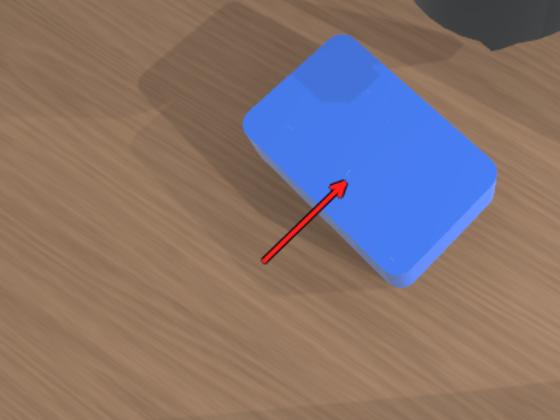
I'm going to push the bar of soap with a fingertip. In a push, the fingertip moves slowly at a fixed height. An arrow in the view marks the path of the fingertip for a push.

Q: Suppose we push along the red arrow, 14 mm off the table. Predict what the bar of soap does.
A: It slides along with almost no turn.
